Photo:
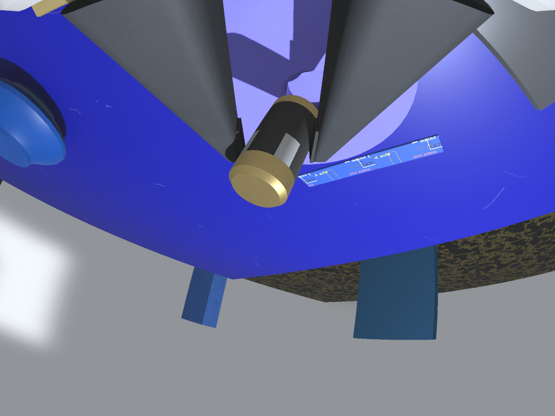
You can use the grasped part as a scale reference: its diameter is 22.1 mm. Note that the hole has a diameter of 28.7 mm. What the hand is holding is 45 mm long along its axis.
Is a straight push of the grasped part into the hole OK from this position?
No. Swing the grasped part's back end 12 deg right and 3 deg away from the camera, pivoting on its leading end. Shift the grasped part 6.3 mm right and 2.9 mm away from the camera. Then push it straight in.
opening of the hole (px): (313, 98)
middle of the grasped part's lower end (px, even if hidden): (297, 113)
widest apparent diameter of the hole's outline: 59 px
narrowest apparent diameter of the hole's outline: 44 px
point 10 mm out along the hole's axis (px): (312, 111)
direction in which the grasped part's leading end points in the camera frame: [0.37, -0.80, 0.48]
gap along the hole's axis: 16.0 mm
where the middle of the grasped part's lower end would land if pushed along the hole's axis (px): (301, 91)
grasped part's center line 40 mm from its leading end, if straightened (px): (282, 190)
